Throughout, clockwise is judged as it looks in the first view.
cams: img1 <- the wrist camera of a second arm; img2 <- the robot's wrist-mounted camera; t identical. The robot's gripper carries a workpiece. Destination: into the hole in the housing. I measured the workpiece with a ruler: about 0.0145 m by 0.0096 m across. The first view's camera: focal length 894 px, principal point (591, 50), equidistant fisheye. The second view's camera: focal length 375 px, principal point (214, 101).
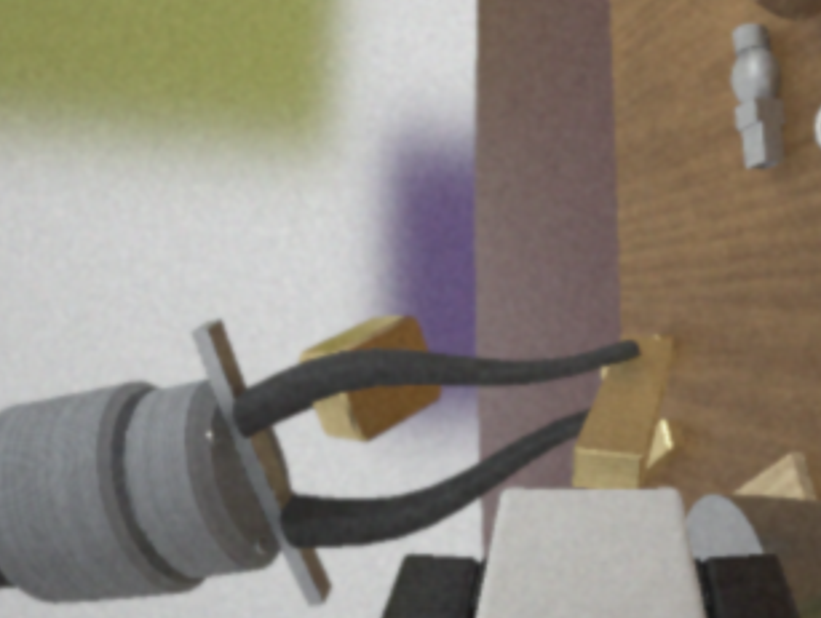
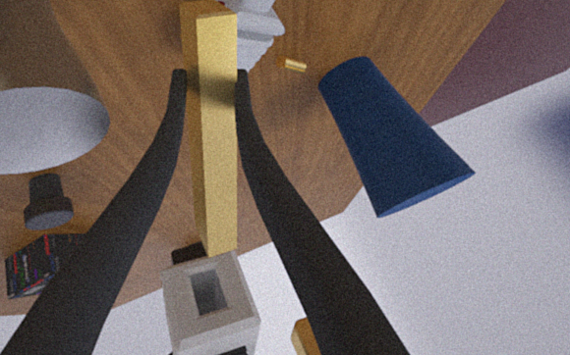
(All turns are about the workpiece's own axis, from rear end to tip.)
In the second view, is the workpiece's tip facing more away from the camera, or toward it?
Away
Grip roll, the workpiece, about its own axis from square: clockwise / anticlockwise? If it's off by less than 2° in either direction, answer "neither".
Clockwise
